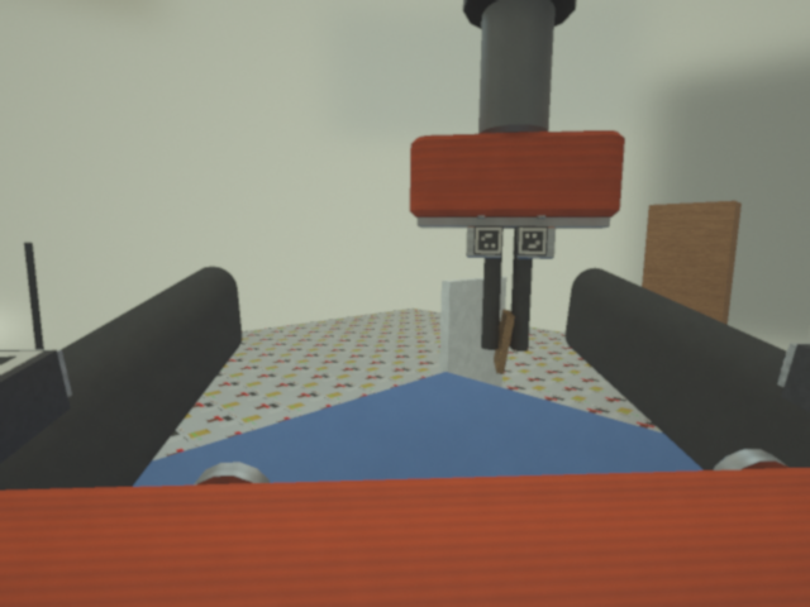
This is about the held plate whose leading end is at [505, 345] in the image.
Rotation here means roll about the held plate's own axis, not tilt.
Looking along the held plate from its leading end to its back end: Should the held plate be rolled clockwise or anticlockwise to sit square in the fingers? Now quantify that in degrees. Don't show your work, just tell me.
7.7° anticlockwise
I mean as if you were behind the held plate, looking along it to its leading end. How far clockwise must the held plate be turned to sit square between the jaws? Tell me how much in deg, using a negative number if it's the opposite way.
+7.7
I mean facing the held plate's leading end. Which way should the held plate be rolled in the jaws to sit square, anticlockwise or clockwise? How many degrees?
7.7° anticlockwise
